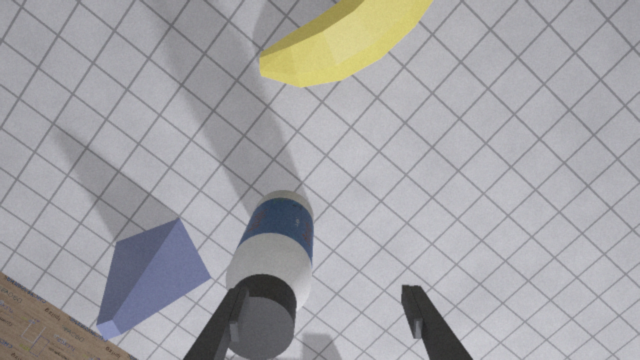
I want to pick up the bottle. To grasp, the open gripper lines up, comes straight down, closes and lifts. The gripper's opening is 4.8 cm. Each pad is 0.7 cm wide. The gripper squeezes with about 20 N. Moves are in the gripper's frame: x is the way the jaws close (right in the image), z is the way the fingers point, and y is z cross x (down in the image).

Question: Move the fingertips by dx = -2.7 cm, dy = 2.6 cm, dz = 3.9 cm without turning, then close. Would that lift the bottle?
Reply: Yes.

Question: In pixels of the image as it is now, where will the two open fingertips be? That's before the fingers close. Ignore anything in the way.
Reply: (207, 297) and (319, 295)
